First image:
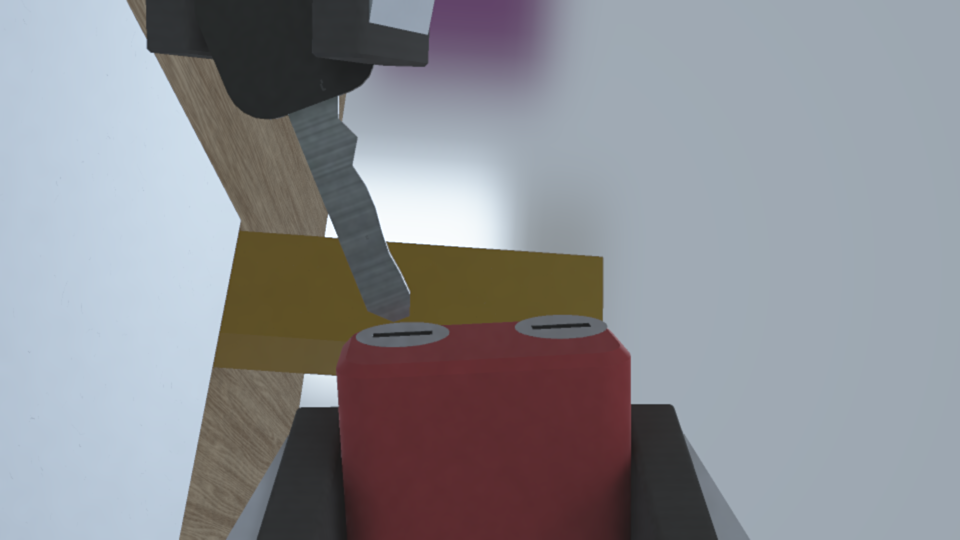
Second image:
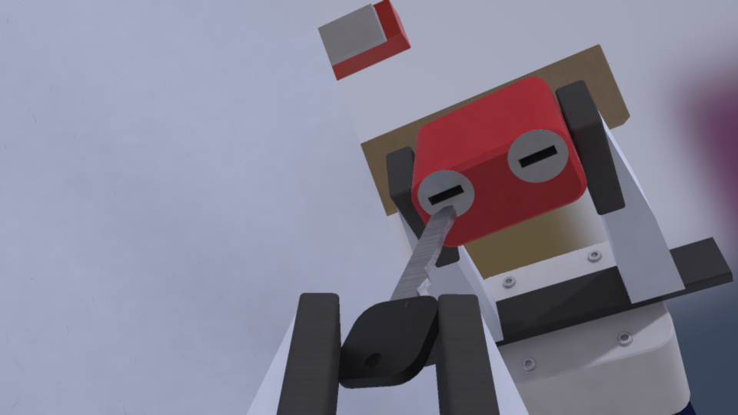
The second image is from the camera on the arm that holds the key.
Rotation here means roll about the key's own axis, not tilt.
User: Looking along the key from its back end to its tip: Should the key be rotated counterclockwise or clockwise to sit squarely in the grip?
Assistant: clockwise
